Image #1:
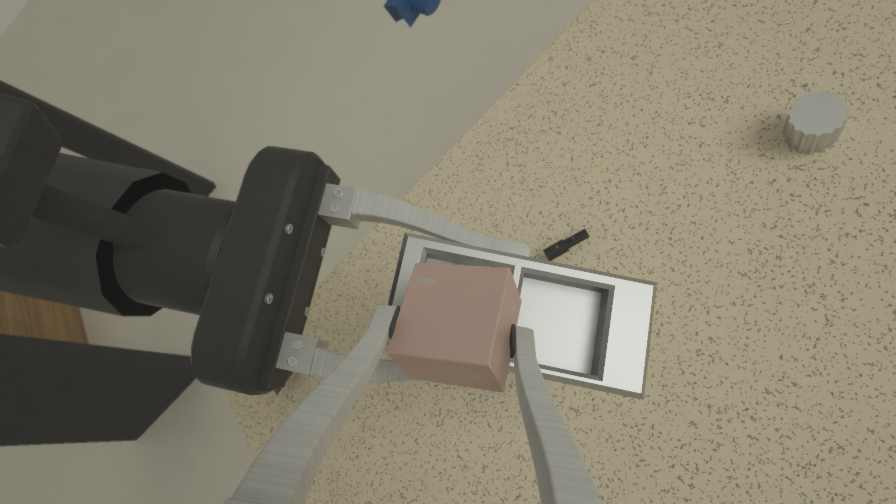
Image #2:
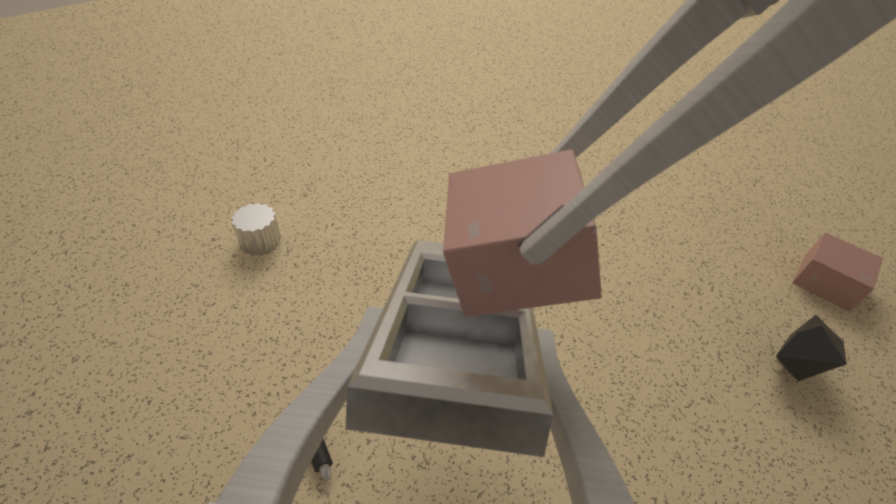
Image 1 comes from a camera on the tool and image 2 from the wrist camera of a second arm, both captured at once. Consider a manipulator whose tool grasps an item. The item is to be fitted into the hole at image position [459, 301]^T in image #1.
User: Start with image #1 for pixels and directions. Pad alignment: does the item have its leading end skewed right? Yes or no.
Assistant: yes
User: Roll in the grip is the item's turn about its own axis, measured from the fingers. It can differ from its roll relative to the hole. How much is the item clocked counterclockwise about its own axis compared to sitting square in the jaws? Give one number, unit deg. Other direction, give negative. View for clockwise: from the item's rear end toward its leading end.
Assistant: -6
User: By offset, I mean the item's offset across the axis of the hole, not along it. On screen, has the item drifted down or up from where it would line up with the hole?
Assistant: Down
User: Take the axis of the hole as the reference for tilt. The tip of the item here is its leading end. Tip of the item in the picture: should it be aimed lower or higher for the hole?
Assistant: higher
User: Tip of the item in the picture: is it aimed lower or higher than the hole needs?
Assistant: lower
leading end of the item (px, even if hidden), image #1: (466, 339)
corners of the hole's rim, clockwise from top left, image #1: (426, 251), (510, 268), (494, 354), (407, 336)
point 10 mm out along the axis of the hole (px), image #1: (460, 298)
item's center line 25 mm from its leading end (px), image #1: (449, 310)
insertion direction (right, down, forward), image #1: [0.00, 0.23, 0.97]
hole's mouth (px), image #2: (460, 332)
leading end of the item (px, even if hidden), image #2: (526, 263)
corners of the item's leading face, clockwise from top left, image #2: (468, 235), (578, 217), (600, 298), (466, 316)
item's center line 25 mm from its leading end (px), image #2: (513, 197)
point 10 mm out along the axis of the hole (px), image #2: (464, 303)
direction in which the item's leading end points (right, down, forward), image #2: [0.24, 0.75, 0.62]
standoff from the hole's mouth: 24 mm
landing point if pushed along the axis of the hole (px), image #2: (515, 330)
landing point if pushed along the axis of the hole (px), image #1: (464, 342)
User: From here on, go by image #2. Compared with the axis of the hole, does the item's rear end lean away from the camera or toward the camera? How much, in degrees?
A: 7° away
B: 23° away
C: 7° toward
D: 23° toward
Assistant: D
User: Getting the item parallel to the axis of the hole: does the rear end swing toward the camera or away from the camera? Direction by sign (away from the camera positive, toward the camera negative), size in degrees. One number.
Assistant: 23
